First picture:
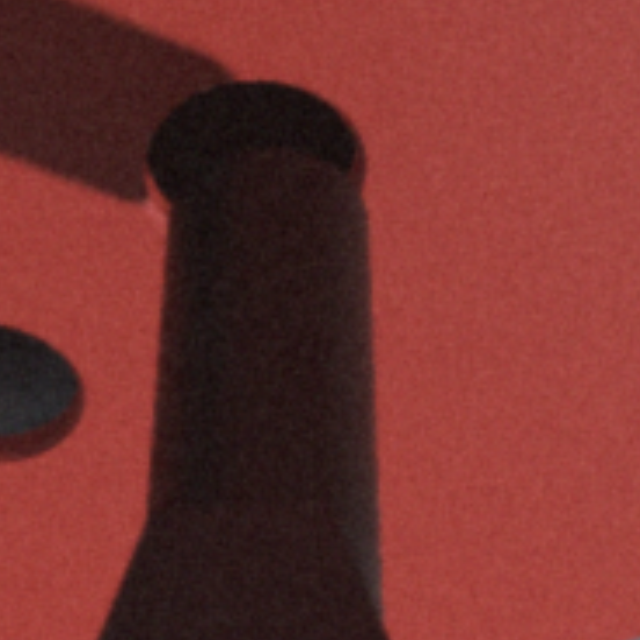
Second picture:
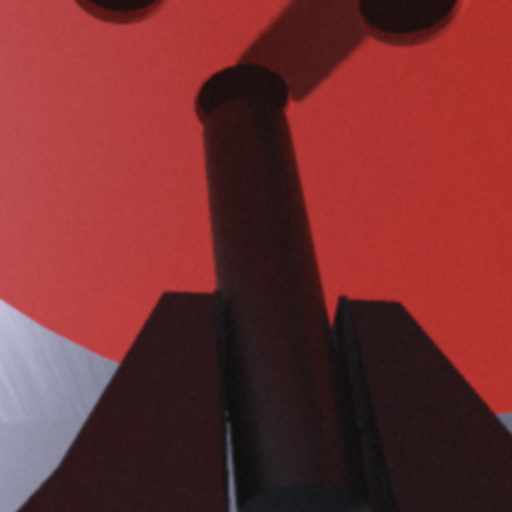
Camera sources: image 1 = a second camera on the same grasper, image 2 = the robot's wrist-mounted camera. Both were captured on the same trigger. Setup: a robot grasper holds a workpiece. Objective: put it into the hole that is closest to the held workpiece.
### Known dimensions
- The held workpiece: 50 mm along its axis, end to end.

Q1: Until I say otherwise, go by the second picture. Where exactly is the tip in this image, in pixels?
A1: (245, 132)

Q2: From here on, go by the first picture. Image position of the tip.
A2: (267, 230)

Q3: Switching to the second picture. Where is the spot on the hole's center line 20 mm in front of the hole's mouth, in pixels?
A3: (253, 218)

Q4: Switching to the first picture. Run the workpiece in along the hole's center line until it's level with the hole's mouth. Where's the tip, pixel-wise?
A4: (264, 171)

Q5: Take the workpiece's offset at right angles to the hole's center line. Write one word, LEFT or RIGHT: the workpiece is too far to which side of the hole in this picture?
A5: RIGHT

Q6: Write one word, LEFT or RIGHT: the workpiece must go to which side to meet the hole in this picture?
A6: LEFT

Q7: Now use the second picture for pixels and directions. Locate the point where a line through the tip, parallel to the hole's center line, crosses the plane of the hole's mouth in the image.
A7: (243, 107)

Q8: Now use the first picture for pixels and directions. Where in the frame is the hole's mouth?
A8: (251, 173)

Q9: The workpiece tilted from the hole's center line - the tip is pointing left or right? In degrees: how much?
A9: Right, 3°

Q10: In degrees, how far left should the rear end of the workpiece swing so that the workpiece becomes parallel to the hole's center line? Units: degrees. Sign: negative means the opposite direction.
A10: -3

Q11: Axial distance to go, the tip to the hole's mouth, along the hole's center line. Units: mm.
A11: 4.7 mm

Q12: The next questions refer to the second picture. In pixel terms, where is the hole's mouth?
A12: (244, 103)

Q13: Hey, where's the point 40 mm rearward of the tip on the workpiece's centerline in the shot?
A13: (286, 410)

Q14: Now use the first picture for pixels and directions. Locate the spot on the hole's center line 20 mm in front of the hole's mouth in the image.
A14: (262, 450)

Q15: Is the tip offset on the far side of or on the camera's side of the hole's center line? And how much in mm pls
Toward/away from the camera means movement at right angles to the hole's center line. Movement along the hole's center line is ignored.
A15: Camera's side, 0.1 mm

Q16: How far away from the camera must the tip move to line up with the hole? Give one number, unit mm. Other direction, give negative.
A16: 0.1

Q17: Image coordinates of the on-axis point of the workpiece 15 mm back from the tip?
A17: (263, 437)

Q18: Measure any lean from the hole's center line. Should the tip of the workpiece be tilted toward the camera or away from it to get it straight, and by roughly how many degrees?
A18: Toward the camera, 2°

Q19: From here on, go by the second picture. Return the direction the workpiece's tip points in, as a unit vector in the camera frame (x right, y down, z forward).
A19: [0.03, -0.63, 0.78]
